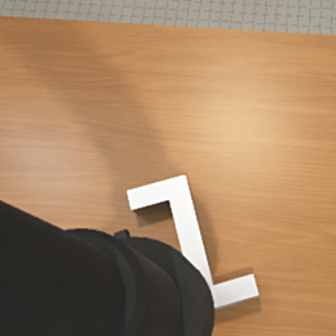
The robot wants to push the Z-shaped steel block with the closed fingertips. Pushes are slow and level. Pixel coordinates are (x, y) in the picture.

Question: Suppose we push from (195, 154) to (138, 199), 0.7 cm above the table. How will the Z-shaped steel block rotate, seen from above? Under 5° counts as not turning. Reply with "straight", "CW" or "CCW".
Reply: CCW
